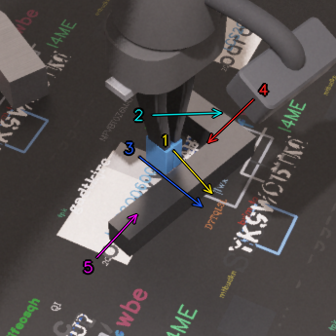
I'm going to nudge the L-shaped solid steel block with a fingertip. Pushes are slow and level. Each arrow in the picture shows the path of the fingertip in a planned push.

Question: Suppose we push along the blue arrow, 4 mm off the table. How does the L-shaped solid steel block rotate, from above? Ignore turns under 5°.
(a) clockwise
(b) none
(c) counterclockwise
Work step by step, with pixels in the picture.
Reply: The push goes from (139, 156) to (201, 206).
In the picture, it goes mostly right.
The center of mass is at (187, 162). Projected to the push's height, it's at (187, 167).
The push's line passes below the center of mass.
Pushing right, below the center of mass, turns it counterclockwise.
Answer: c
